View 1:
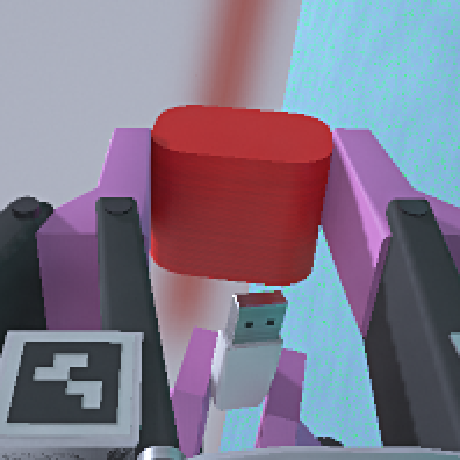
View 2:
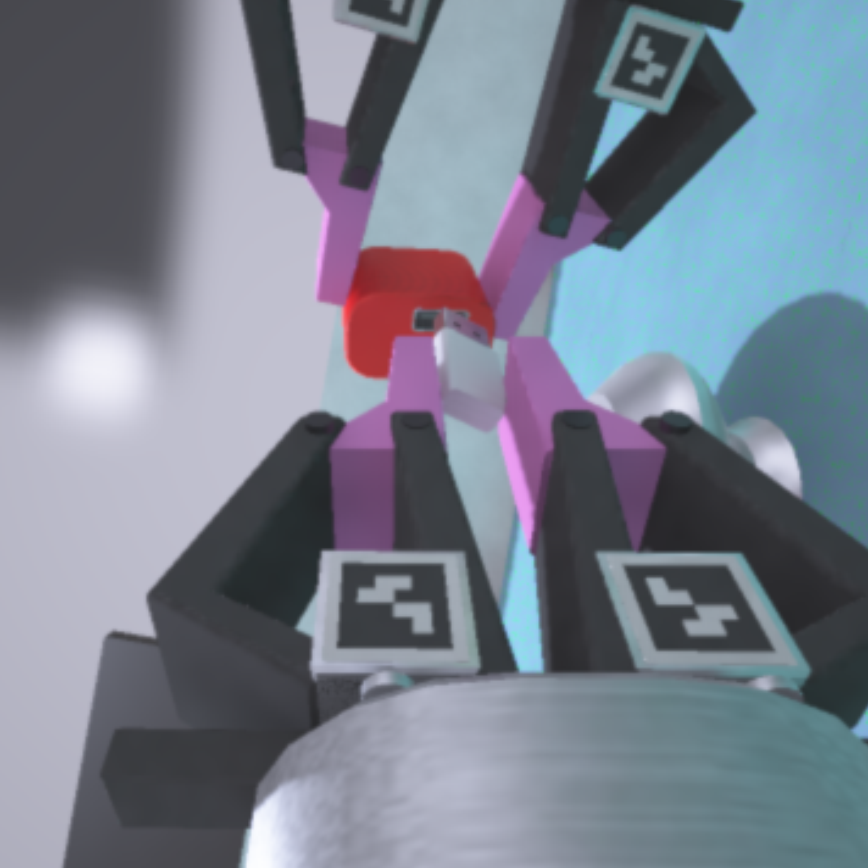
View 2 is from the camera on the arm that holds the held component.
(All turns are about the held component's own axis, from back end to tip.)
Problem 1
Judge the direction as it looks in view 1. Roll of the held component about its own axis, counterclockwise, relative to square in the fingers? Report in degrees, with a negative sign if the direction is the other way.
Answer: 29

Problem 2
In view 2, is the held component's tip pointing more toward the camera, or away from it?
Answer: Away

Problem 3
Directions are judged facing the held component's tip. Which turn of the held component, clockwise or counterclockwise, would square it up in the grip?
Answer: Clockwise
